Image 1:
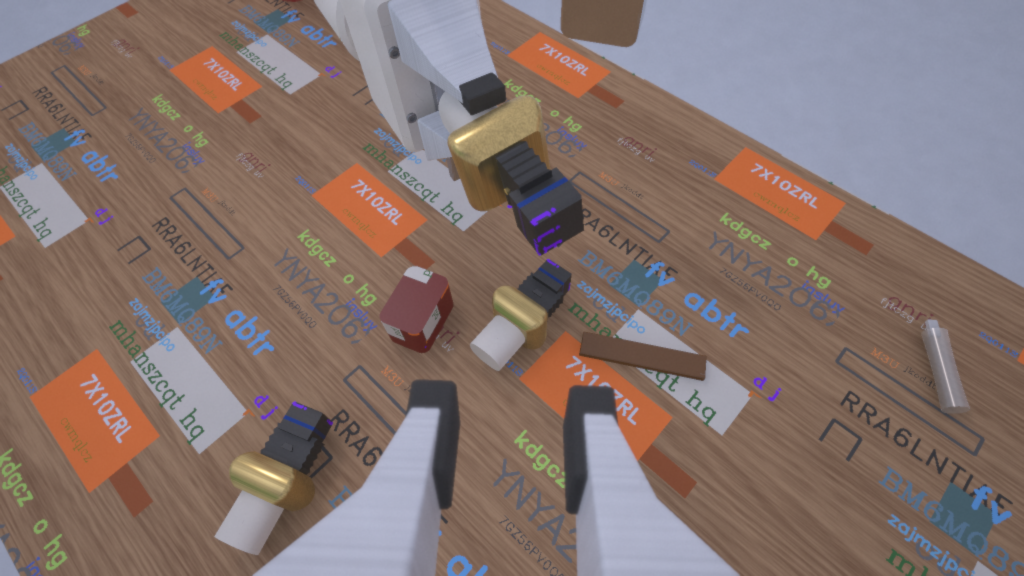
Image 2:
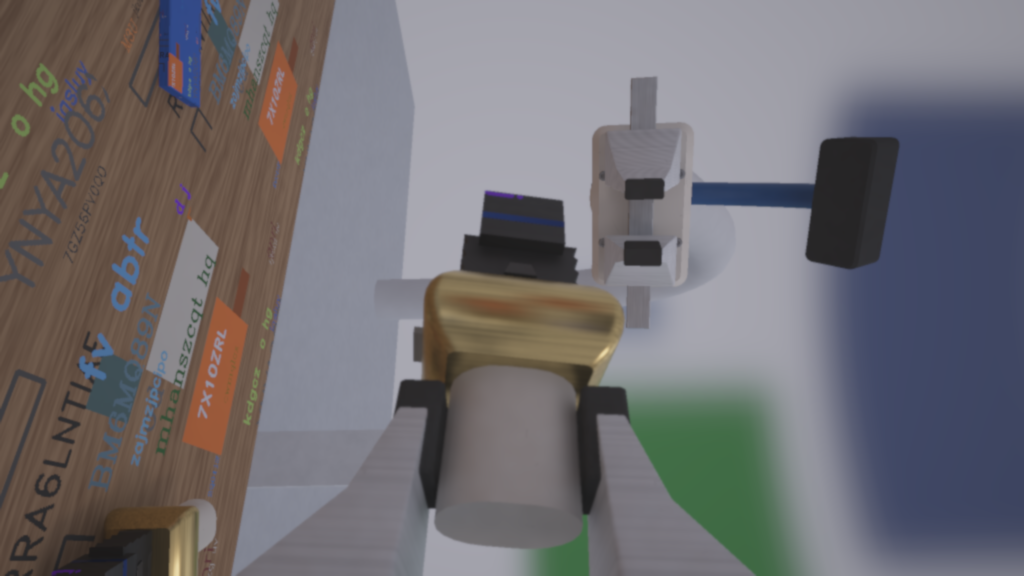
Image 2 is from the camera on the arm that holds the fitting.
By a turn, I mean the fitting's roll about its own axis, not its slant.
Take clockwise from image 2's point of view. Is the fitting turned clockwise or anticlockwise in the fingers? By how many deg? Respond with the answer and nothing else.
7° clockwise
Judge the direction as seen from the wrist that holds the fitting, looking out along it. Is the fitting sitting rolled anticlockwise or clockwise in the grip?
clockwise
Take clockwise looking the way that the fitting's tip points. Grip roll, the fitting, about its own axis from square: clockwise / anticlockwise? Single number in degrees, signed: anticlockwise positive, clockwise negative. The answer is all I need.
-7
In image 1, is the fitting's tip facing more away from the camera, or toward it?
toward
